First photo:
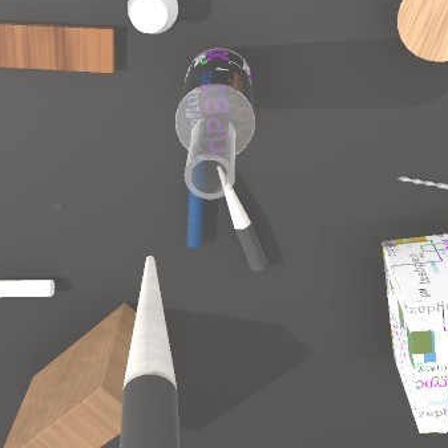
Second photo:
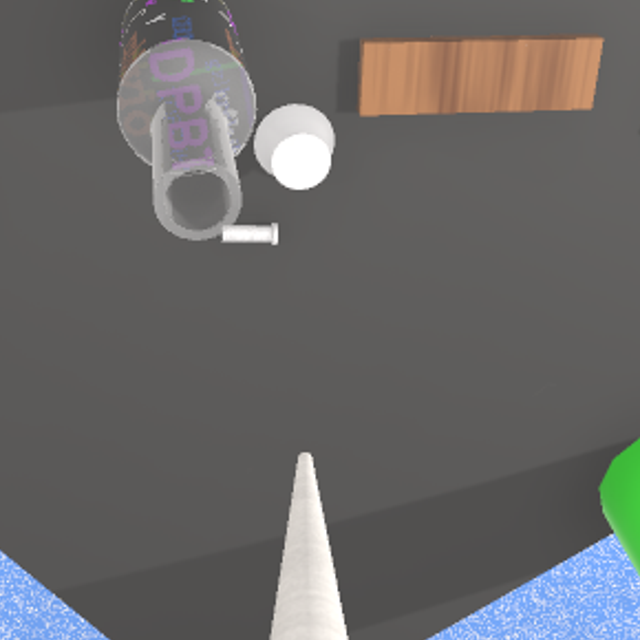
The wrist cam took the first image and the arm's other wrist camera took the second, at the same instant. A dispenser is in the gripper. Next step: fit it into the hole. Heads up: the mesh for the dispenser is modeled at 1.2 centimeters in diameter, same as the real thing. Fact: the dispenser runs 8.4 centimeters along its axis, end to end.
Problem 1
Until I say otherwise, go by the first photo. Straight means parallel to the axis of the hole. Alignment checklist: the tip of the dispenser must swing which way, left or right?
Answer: right
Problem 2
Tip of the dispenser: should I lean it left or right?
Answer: Right.
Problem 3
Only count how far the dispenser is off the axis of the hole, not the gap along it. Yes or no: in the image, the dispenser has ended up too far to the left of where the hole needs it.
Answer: Yes
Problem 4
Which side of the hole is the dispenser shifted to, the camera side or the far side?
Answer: The camera side, 11 mm.
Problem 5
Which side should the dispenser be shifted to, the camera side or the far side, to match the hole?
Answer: The far side, 11 mm.
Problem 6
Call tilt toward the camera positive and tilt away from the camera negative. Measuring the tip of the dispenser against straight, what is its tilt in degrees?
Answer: +2°
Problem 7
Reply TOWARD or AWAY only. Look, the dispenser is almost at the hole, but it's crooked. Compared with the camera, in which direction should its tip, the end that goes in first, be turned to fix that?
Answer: AWAY
